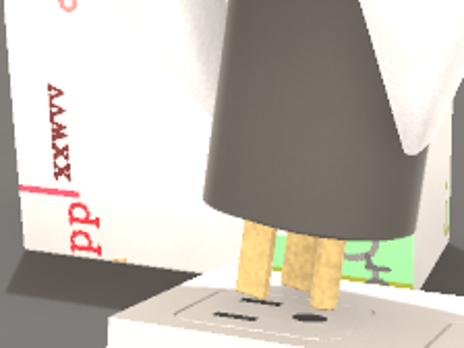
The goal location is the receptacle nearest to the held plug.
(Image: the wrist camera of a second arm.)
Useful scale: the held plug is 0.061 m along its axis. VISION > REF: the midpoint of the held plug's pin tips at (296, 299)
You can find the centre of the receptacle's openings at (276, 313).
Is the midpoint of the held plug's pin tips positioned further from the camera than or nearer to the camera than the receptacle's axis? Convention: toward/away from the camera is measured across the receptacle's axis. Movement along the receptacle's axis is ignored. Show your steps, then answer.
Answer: Tip at (296, 299), receptacle at (276, 313)
Gap along the axis ≈ 0.7 mm
Pushed straight in, it lands at (296, 303)
Its miss has a component of 11.3 px further from the camera
Scale that way ≈ 1.31 px/mm
Offset = 11.3 / 1.31 = 8.6 mm
So: Further
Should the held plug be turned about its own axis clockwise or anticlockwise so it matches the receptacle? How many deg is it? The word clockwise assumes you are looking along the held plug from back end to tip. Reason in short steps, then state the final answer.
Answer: Across its tip, its midline runs from (260, 287) to (333, 311)
Matched to the receptacle, that would run from (253, 289) to (340, 309)
So it's rolled about 20° clockwise
So: Anticlockwise, 20°
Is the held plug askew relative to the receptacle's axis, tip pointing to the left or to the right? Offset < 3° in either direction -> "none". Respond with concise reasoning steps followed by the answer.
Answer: Tip at (296, 299)
50 mm back along its center line: (335, 17)
If it were straight, that would be at (315, 15)
The difference has a component of 20.6 px to the right
At about 5.82 px/mm, that's 20.6 / 5.82 = 3.5 mm
Its back end leans asin(3.5 / 50) = 4° that way, so its tip points to the left
So: Left
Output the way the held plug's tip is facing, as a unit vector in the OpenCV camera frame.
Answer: [-0.13, 0.98, 0.14]
